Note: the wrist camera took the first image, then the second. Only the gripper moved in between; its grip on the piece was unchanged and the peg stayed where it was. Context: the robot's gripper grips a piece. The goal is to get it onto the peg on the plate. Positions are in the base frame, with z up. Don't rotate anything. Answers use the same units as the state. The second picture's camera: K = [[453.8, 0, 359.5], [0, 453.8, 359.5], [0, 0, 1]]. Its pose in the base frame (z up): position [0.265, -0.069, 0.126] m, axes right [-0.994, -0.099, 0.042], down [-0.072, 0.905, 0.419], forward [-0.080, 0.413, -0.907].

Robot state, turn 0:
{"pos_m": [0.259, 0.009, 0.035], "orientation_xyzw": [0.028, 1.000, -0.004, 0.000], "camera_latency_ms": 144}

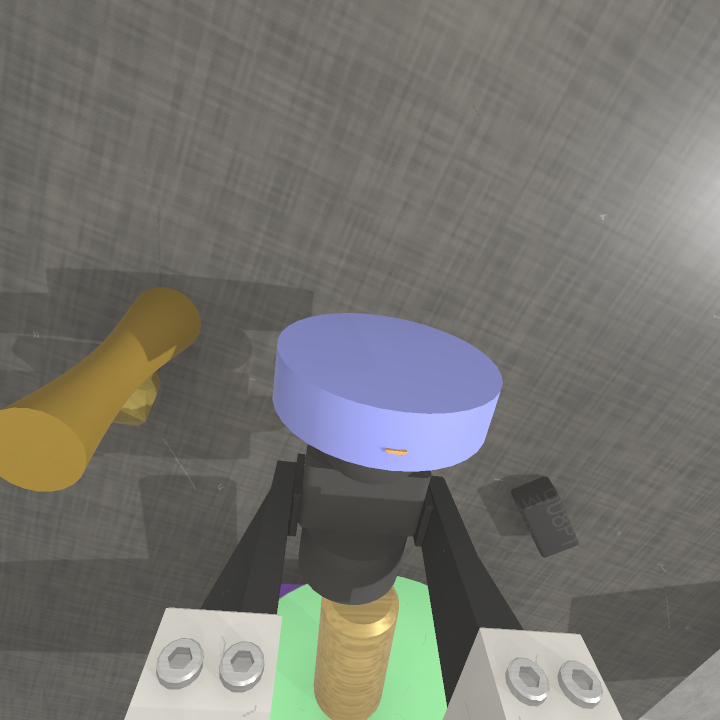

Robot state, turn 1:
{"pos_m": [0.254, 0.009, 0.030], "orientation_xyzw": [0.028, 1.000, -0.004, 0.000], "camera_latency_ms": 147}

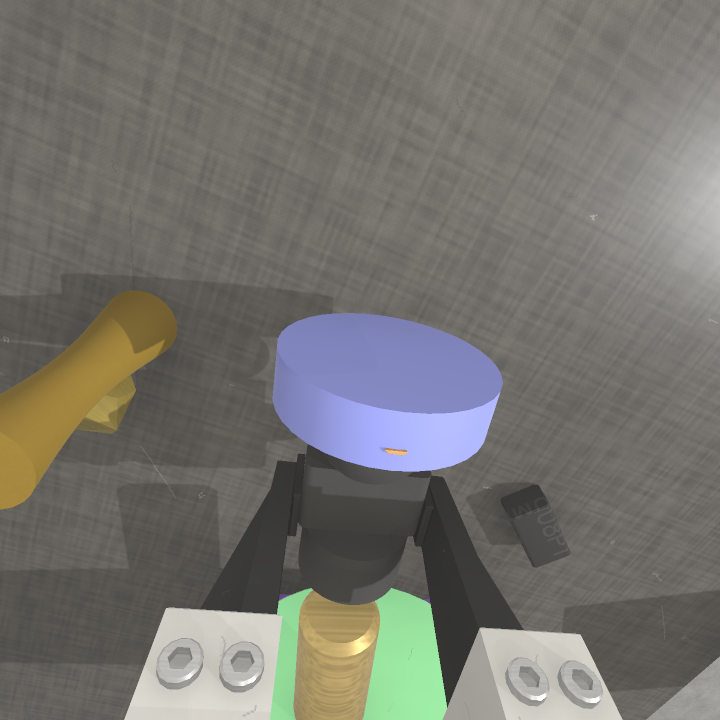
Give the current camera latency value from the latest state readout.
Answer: 147 ms
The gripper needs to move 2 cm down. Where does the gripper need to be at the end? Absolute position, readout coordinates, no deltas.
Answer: [0.254, 0.009, 0.010]
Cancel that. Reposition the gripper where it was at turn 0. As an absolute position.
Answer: [0.259, 0.009, 0.035]
